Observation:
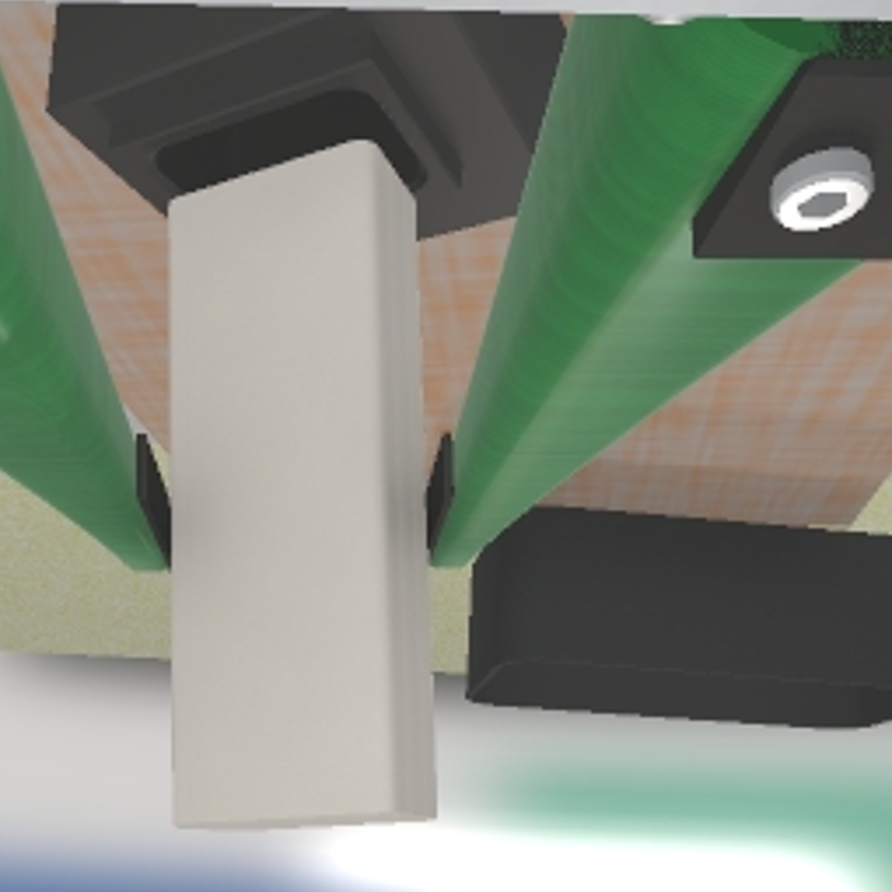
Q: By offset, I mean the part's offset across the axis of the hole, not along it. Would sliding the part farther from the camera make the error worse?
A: Yes

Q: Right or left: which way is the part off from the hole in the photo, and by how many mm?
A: Right, 1 mm

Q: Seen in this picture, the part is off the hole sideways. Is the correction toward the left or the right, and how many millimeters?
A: Toward the left, 1 mm

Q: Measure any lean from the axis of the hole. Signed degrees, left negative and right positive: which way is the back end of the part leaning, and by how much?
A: +5°

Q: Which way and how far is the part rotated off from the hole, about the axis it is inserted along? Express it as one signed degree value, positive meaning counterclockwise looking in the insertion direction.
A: -4°

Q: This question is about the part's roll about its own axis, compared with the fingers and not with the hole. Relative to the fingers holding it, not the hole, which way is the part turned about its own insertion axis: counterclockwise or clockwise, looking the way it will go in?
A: Counterclockwise

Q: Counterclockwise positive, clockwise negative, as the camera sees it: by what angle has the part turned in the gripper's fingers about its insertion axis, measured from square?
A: 27°

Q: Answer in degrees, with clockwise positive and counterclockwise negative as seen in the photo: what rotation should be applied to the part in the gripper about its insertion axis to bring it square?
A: +27°
